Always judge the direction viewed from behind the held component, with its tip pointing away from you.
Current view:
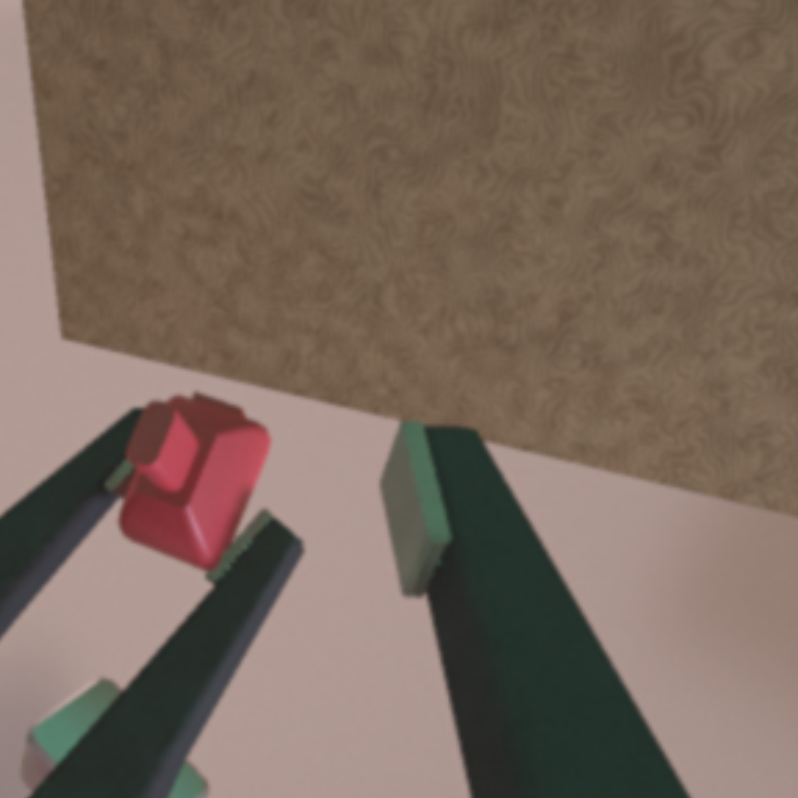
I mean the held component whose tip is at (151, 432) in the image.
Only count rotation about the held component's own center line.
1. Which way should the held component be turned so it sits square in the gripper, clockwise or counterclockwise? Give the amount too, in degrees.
Counterclockwise, 19.8°

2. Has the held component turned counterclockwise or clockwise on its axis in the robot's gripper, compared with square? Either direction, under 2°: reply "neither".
Clockwise
